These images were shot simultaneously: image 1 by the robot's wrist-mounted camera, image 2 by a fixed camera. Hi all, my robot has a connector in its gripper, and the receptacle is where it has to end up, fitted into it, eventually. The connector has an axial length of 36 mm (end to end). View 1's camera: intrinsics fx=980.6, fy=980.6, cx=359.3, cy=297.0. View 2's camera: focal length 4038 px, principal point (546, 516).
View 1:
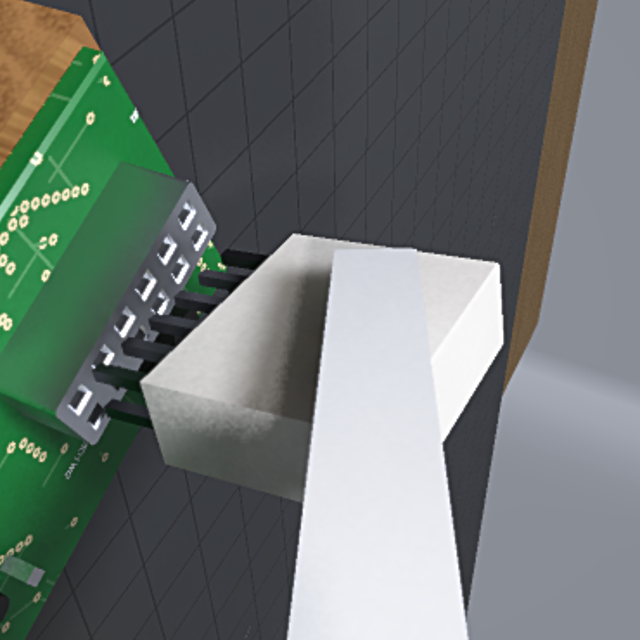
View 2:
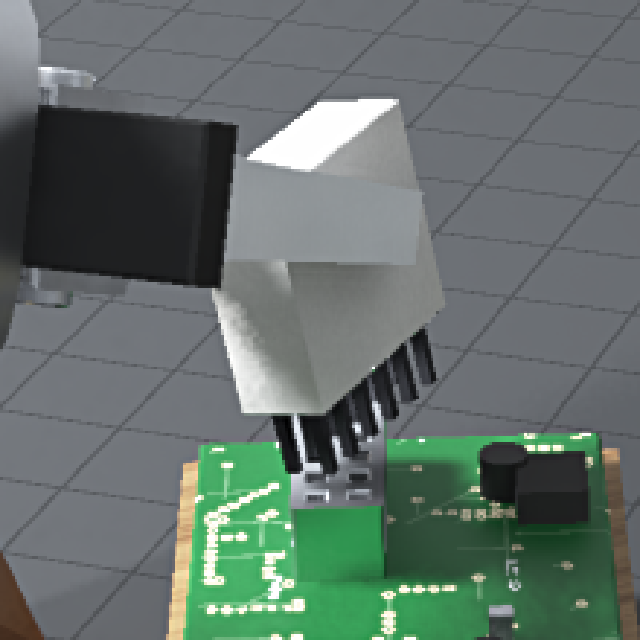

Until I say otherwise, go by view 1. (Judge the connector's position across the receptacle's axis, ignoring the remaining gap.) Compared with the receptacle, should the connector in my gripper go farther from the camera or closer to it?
It should go closer to the camera.
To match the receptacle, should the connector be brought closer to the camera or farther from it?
Closer
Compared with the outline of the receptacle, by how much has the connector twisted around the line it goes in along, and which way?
Clockwise, 28.2°.
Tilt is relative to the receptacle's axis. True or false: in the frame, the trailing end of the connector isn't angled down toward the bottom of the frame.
True
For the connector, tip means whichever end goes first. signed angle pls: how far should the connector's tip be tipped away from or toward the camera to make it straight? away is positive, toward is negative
-9.1°
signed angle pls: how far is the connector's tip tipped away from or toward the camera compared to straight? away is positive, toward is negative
+9.1°
